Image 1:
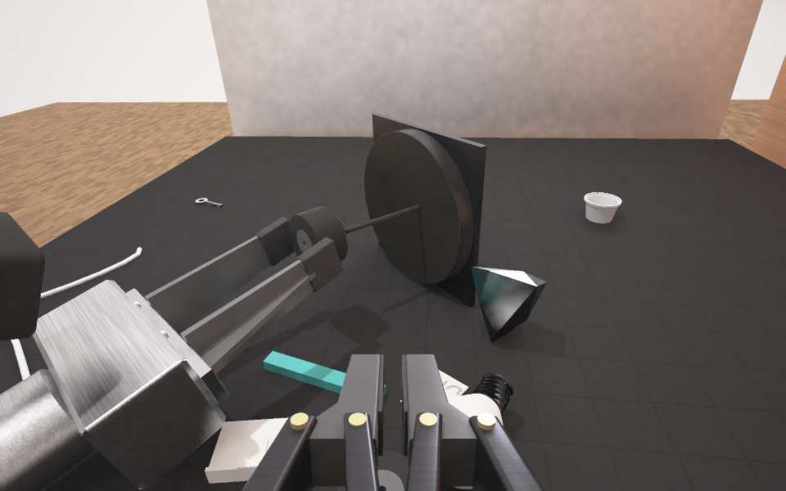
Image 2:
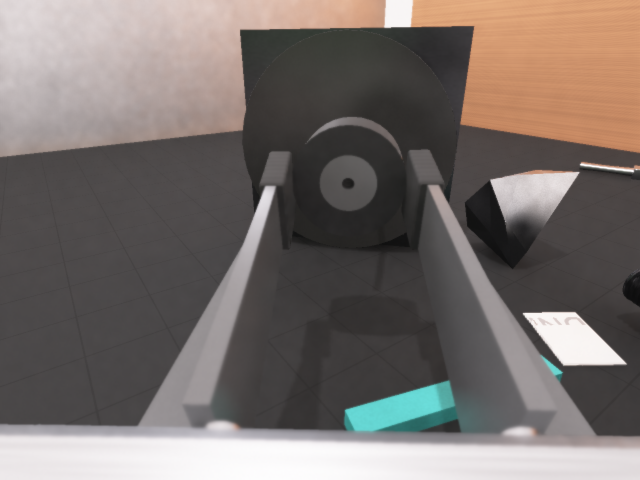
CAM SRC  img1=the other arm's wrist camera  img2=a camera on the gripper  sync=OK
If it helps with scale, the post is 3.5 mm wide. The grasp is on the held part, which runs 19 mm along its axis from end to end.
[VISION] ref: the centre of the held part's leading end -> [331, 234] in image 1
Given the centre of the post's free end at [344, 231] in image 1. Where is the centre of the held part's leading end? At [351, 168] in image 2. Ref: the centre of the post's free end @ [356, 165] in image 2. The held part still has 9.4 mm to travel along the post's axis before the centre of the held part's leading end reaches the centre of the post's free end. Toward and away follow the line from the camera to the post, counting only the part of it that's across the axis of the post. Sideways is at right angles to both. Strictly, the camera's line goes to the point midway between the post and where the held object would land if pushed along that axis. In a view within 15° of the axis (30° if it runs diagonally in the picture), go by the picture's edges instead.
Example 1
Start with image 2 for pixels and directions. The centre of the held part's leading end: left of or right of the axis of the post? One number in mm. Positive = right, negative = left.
-0.9
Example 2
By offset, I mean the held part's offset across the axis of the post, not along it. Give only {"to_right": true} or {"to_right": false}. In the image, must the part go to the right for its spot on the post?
{"to_right": true}
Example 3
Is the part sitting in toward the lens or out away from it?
in
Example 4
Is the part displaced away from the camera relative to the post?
No
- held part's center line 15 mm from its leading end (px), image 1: [310, 241]
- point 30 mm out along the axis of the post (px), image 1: [301, 245]
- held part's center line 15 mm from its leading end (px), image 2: [348, 180]
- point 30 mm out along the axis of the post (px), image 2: [342, 188]
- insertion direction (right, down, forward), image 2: [0.22, -0.42, 0.88]
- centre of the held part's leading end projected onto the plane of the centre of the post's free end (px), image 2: [354, 162]
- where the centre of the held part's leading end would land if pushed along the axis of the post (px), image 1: [344, 229]
